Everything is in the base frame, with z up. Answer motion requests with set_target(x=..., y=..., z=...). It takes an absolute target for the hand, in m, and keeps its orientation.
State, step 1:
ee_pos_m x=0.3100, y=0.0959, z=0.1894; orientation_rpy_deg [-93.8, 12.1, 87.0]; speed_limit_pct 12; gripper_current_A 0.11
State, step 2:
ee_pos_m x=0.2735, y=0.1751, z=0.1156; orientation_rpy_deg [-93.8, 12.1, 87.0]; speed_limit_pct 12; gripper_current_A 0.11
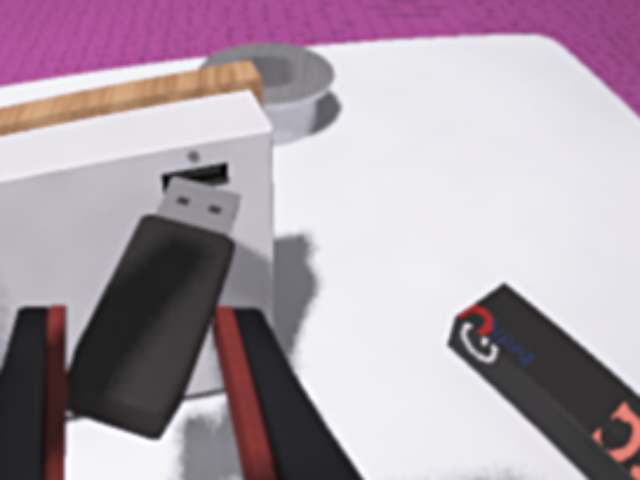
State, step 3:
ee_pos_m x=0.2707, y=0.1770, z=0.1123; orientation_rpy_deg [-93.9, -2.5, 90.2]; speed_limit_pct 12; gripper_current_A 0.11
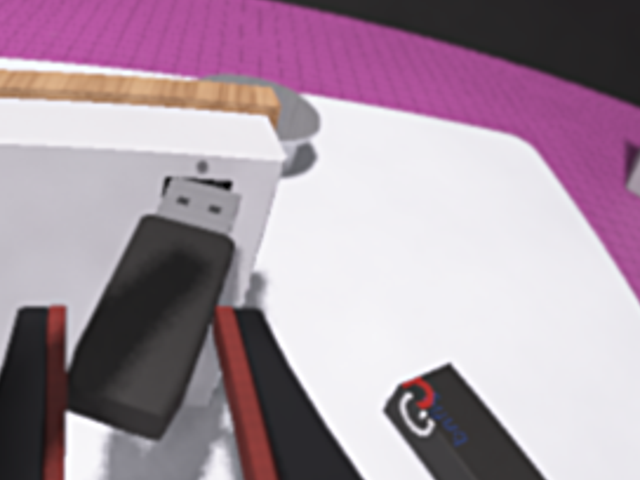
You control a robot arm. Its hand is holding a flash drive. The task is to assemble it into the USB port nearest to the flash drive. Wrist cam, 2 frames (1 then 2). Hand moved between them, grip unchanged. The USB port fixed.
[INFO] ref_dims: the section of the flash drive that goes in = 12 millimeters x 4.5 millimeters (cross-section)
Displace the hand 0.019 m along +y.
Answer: set_target(x=0.2707, y=0.1960, z=0.1123)
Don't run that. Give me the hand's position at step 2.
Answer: x=0.2735, y=0.1751, z=0.1156
